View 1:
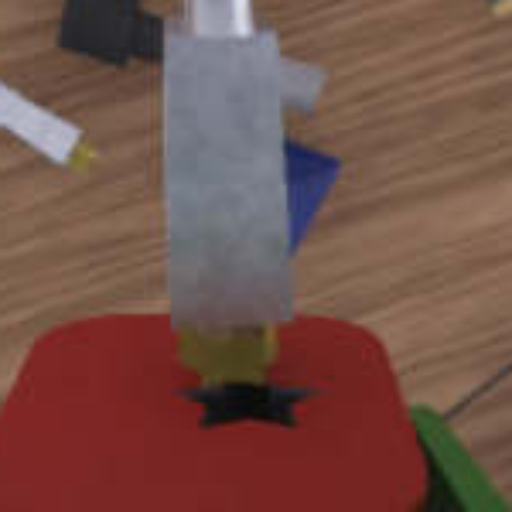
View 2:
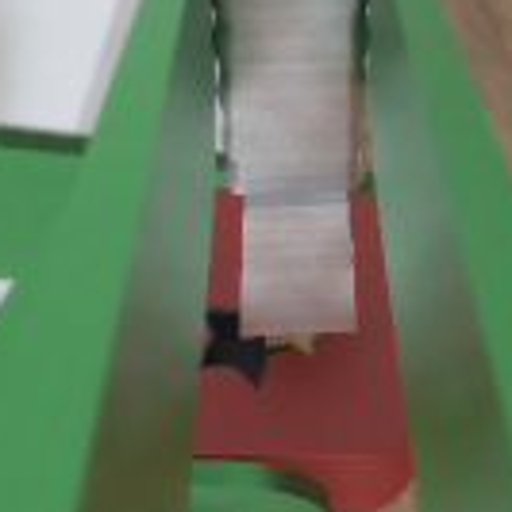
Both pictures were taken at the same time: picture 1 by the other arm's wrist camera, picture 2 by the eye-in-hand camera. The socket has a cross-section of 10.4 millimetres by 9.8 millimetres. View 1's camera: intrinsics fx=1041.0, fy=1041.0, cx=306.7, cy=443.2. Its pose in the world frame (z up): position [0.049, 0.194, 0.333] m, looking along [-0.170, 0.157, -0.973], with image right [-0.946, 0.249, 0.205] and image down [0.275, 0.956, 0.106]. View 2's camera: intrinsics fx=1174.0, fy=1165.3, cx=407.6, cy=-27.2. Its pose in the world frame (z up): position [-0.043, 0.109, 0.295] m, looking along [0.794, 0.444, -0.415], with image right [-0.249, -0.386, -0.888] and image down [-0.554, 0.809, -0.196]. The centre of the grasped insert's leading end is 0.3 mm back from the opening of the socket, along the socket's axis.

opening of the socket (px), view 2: (245, 336)
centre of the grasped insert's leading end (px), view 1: (230, 369)
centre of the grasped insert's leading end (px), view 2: (299, 324)
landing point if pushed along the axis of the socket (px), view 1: (230, 372)
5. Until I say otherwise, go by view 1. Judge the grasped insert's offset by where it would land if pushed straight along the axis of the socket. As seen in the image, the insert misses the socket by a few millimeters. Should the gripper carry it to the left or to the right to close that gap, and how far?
To the right, 1.4 mm
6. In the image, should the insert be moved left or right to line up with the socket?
Right
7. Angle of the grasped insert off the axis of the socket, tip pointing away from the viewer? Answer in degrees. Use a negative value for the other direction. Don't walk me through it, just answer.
2.4
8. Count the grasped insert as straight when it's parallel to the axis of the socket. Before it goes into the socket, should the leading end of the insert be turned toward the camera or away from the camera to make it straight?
toward
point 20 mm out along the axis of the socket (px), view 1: (247, 141)
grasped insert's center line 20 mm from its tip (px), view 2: (296, 216)
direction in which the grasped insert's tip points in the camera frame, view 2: [-0.05, 0.72, 0.69]
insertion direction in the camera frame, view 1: [-0.02, 0.89, 0.45]
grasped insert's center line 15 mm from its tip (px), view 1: (223, 191)
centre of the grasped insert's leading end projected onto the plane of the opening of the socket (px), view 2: (298, 325)
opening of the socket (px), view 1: (248, 400)
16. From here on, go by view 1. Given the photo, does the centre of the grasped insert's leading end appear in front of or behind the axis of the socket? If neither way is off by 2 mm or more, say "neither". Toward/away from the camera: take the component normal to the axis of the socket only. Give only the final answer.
behind
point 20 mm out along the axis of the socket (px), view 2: (243, 234)
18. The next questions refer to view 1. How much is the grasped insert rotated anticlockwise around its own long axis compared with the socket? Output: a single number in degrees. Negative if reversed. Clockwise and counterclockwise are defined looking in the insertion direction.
4.3
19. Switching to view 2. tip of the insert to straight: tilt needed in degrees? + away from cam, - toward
+1.5°
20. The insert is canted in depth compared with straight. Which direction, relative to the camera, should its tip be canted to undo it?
Away from the camera
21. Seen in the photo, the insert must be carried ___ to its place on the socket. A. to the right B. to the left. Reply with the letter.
B
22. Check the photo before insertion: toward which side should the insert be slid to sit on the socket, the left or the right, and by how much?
The left, 5.7 mm
